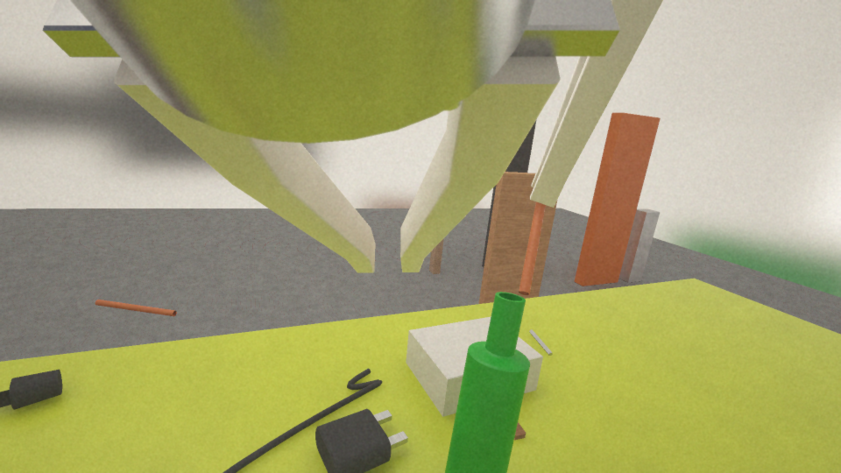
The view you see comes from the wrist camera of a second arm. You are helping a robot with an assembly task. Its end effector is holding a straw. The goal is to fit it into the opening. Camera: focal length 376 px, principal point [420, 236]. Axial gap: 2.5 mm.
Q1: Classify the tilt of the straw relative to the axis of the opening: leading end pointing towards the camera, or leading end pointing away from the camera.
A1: towards

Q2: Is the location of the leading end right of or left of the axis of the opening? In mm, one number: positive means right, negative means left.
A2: 6.7

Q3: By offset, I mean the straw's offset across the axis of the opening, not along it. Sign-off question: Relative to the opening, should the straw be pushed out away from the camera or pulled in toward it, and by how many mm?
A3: In toward the camera, 4.9 mm

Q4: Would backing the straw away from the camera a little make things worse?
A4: Yes

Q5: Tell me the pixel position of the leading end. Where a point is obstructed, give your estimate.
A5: [524, 293]

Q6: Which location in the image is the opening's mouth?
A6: [510, 296]

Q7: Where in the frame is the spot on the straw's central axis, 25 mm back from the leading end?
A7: [531, 253]

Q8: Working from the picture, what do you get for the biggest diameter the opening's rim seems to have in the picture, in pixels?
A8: 24

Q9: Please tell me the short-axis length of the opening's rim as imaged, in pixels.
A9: 6

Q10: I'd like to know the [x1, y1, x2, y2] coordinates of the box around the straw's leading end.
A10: [518, 291, 529, 295]

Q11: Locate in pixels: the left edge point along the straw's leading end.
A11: [518, 292]

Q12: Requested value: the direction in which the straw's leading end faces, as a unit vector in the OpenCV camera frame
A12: [-0.28, 0.87, -0.40]

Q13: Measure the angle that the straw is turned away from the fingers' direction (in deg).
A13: 51

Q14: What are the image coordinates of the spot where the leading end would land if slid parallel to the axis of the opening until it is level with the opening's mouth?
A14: [523, 297]

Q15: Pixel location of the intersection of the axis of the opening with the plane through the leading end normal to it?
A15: [511, 292]
